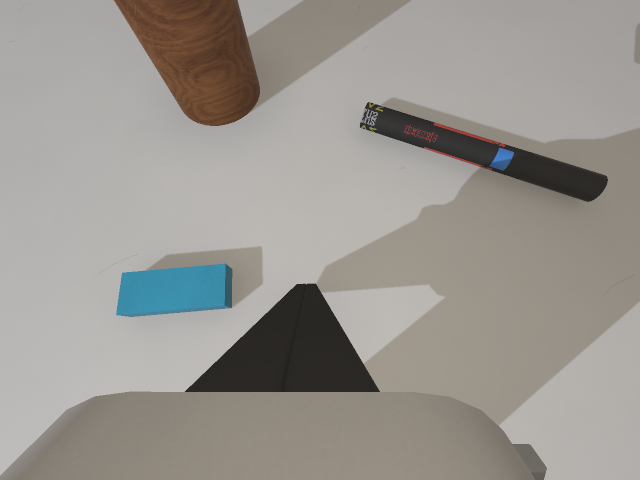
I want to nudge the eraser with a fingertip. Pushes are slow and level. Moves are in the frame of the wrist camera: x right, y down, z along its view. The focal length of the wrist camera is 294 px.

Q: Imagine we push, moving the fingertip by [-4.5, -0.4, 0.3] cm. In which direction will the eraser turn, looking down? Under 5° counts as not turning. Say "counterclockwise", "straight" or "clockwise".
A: straight

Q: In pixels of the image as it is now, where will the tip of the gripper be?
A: [222, 282]
